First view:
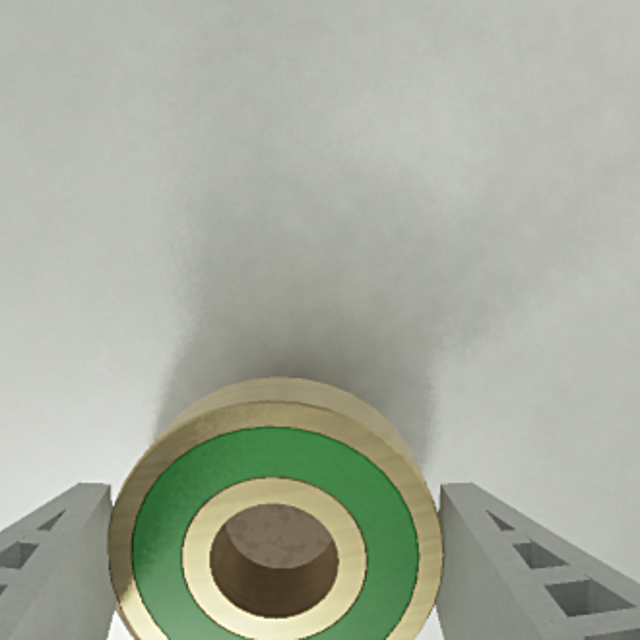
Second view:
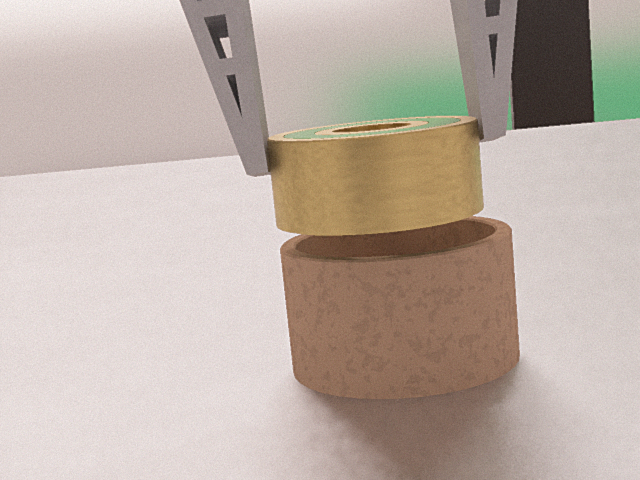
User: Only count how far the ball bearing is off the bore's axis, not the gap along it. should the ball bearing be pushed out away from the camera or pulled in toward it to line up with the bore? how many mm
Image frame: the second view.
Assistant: pushed out away from the camera, 11 mm
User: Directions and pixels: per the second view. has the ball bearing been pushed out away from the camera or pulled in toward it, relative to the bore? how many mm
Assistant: pulled in toward the camera, 11 mm
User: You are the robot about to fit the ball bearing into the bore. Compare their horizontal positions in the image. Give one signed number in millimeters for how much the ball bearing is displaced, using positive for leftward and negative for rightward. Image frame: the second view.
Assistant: +3 mm
